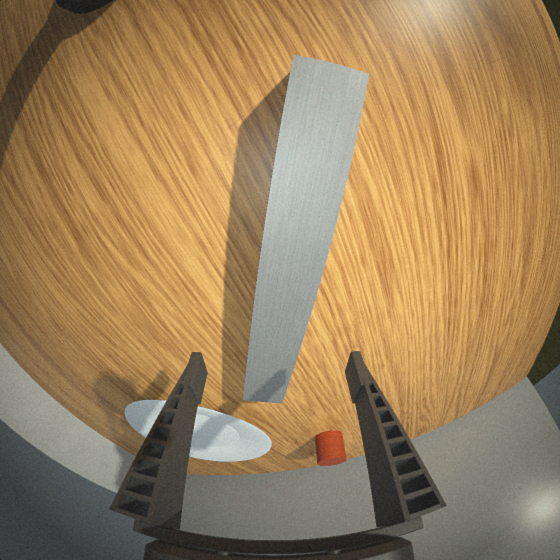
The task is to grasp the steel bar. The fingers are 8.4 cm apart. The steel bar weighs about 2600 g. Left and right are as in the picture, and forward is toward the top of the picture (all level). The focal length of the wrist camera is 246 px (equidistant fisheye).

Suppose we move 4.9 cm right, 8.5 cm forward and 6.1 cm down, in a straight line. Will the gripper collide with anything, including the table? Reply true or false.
true

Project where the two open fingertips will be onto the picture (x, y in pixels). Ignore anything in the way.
(286, 188) and (409, 197)
